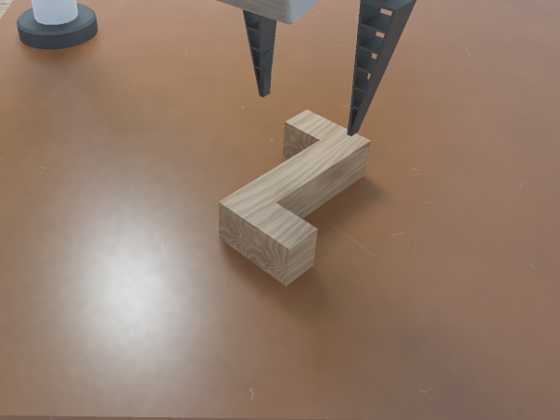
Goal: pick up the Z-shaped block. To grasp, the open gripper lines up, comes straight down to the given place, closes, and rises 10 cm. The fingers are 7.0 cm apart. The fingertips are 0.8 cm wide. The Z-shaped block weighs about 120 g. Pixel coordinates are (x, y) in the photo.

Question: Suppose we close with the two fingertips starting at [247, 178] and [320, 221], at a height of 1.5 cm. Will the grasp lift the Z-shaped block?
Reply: Yes.
